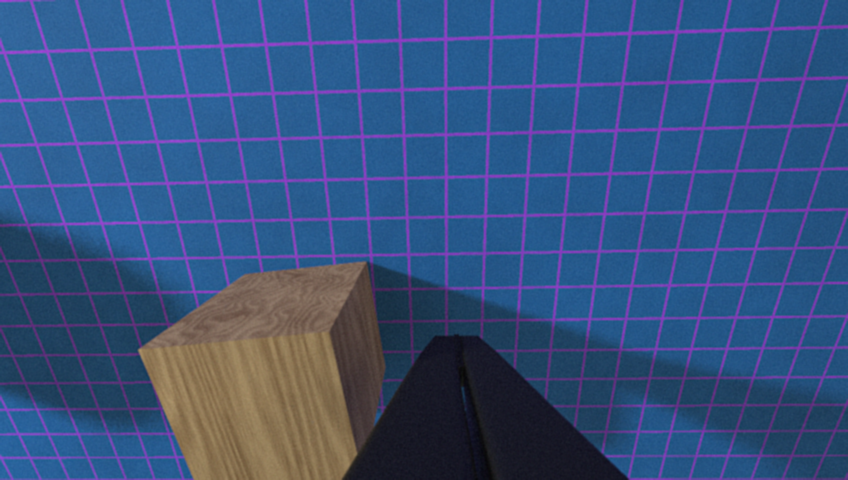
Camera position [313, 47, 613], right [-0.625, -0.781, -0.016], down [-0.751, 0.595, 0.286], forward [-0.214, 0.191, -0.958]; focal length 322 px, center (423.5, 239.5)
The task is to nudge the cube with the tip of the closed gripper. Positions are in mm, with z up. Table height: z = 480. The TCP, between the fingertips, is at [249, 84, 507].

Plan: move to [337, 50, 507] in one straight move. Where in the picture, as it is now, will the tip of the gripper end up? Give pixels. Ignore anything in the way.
[371, 84]

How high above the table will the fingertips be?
27 mm

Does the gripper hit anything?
No.

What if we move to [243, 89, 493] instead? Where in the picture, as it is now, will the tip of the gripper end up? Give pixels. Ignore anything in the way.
[453, 338]

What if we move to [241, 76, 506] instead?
[485, 344]

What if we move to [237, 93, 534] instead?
[462, 434]

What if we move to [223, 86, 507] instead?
[492, 389]
